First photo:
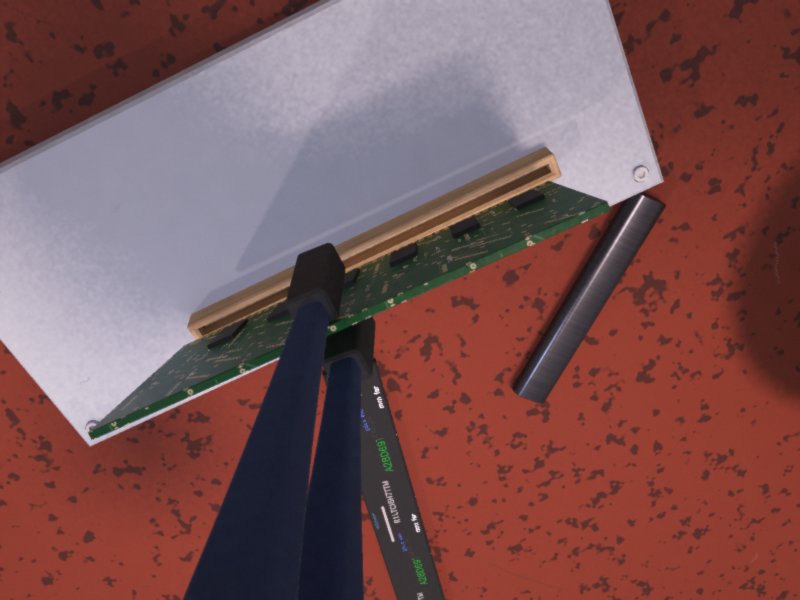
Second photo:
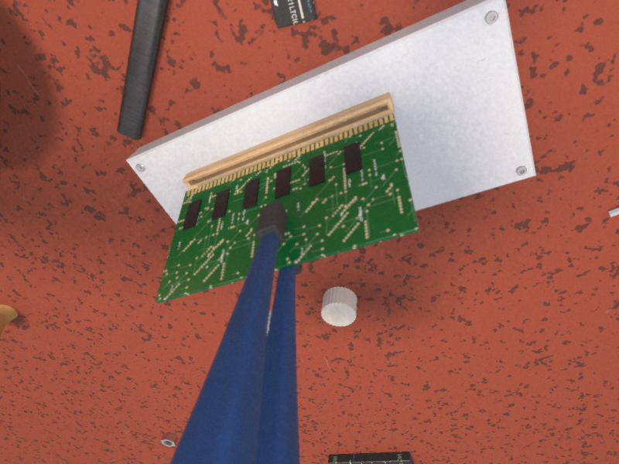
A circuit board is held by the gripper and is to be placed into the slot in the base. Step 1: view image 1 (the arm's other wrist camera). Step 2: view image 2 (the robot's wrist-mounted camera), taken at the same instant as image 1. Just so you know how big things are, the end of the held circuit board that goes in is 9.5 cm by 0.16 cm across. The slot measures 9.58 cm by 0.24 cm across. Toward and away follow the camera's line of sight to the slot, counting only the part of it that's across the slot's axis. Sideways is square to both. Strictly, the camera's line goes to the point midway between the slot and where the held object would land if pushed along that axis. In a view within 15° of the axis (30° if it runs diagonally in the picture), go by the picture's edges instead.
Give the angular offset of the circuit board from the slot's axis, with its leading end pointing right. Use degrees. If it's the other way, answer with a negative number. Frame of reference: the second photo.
-12
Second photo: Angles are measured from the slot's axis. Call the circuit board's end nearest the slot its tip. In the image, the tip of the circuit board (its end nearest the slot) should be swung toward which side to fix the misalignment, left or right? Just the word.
right
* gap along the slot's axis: 7.8 mm
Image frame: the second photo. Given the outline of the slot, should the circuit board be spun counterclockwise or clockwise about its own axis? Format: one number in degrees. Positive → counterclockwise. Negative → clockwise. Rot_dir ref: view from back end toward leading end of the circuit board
1
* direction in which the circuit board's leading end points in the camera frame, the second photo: [-0.01, -0.77, 0.64]
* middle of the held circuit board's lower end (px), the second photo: (281, 157)
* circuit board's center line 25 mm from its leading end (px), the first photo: (354, 289)
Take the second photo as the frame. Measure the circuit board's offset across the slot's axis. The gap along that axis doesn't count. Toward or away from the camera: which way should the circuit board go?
Away from the camera
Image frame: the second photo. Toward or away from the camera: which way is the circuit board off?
Toward the camera
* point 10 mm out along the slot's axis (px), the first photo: (373, 269)
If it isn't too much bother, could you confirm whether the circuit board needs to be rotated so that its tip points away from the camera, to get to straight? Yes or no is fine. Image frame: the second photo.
Yes
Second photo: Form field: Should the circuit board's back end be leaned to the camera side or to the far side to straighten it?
The back end should be leaned 10° to the camera side.
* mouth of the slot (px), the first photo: (371, 253)
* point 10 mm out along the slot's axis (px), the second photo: (274, 160)
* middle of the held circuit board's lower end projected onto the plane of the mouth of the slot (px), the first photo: (361, 255)
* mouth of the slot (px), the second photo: (279, 149)
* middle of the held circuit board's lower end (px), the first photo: (363, 268)
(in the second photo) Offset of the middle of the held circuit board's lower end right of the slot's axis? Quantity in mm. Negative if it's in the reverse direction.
2.0
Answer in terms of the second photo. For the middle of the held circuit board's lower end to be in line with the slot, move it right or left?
left
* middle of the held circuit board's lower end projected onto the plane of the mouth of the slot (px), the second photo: (284, 148)
